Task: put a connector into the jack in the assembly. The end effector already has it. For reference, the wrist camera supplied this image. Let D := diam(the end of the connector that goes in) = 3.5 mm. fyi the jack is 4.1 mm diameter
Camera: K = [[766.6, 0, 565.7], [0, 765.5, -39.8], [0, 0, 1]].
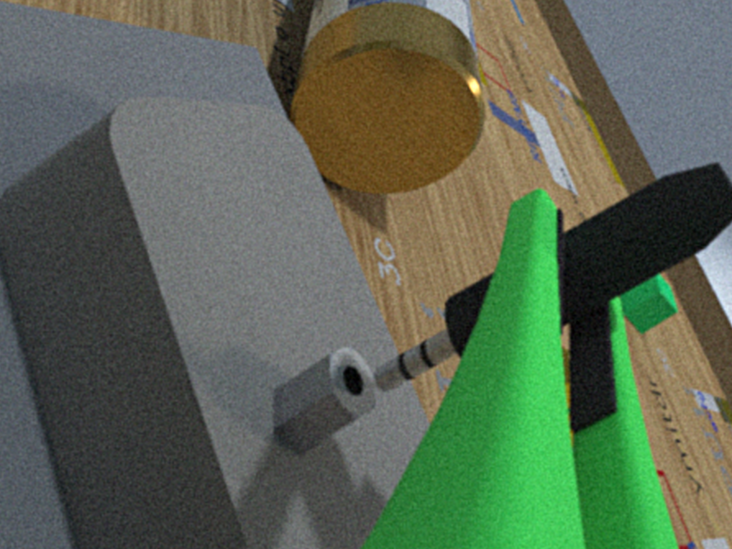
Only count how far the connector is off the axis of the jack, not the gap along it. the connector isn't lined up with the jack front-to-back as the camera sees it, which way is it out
back, away from the camera
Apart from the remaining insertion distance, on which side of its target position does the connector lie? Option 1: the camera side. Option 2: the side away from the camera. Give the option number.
2
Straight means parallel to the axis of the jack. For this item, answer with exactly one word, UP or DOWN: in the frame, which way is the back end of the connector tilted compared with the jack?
DOWN
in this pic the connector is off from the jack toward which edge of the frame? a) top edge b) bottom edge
b
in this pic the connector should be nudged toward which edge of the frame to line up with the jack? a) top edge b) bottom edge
a
